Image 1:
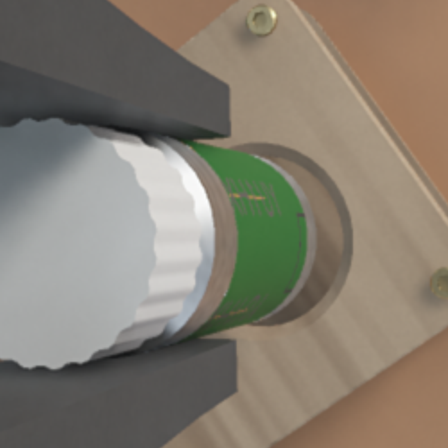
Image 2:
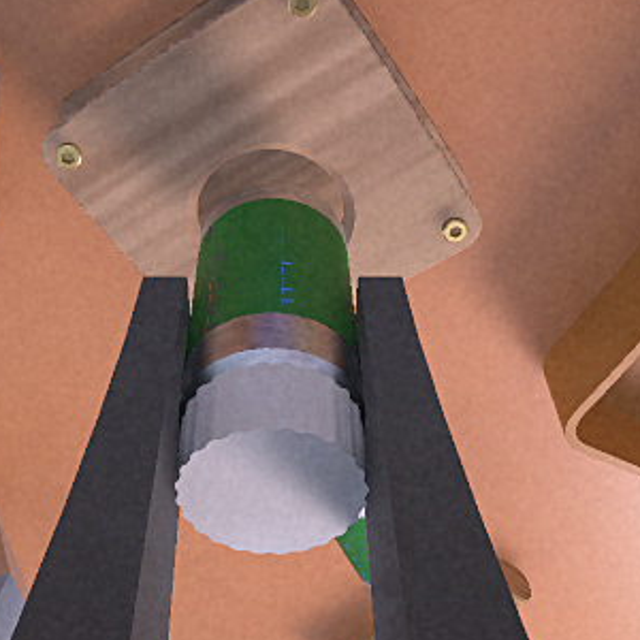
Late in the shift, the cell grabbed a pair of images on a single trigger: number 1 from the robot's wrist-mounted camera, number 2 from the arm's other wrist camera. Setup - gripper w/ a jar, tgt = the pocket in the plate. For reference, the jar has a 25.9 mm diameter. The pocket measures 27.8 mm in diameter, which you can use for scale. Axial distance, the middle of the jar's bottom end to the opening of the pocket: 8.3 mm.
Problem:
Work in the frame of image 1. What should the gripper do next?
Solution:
It's lined up and straight, so push it straight in.
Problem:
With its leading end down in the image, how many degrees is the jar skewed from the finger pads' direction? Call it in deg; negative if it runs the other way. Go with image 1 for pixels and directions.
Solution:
0
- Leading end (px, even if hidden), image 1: [237, 238]
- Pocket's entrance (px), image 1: [256, 241]
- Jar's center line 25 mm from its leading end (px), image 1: [175, 240]
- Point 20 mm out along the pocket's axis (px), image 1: [213, 243]
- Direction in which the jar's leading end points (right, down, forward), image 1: [0.28, -0.02, 0.96]
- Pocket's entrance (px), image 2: [270, 218]
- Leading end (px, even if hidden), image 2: [273, 241]
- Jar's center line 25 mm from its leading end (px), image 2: [272, 327]
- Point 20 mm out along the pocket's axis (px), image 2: [269, 280]
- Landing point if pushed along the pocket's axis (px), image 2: [273, 217]
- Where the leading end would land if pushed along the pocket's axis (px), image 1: [254, 238]
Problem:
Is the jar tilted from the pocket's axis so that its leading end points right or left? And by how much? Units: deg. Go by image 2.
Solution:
0 degrees
